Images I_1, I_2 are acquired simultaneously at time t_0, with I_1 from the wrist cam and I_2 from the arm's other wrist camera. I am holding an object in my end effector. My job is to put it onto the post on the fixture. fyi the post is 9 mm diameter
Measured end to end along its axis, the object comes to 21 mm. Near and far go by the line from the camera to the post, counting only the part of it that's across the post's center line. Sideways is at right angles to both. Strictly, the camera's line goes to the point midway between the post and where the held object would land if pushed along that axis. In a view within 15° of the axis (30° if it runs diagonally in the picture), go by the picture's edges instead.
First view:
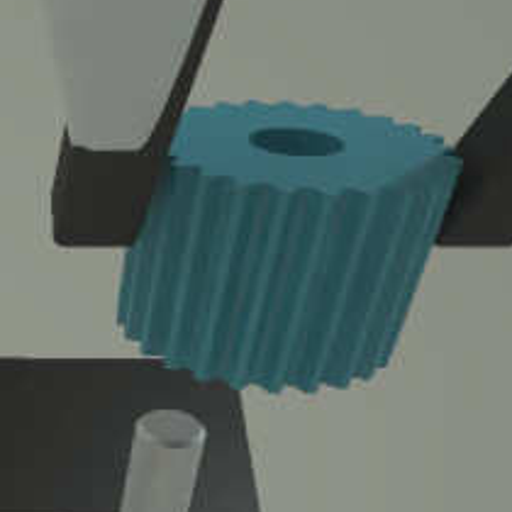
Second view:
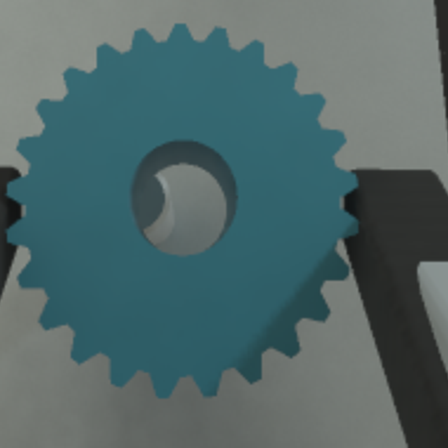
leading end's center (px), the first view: (249,324)
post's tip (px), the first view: (171,425)
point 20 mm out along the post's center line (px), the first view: (200,284)
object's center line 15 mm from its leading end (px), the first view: (280,201)
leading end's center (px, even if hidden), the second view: (182,209)
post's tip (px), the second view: (135,198)
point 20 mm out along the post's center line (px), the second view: (126,186)
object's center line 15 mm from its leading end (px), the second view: (183,200)
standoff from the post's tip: 15.8 mm
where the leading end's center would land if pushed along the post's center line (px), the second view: (182,216)
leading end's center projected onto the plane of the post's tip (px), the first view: (222,434)

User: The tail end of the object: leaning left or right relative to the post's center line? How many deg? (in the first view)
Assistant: 0°
